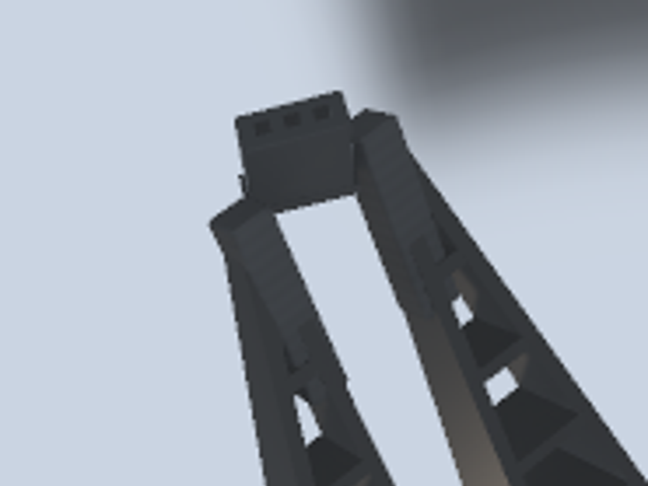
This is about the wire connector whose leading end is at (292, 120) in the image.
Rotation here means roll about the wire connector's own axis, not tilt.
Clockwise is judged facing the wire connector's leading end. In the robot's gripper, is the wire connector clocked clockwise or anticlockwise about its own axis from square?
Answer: Clockwise
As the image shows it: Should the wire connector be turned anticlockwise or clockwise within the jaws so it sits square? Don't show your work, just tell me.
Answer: Anticlockwise
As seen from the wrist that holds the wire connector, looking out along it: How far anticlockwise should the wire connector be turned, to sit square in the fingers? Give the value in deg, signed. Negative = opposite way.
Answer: -27.2
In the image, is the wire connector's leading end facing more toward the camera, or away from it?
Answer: Toward
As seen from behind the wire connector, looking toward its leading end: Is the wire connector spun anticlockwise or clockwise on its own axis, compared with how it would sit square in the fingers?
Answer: Anticlockwise
